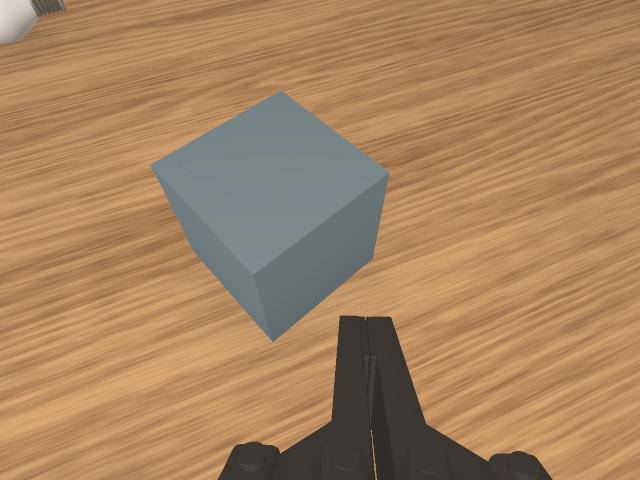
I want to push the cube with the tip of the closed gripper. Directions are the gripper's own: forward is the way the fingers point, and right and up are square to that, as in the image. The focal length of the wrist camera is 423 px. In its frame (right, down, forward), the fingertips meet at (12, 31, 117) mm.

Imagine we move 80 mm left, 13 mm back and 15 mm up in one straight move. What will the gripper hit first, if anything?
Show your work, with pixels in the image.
Path of the gripper's tip: (363, 350) to (34, 323)
Height above the table: 50 mm to 69 mm
Nothing is in the way.
Answer: Nothing
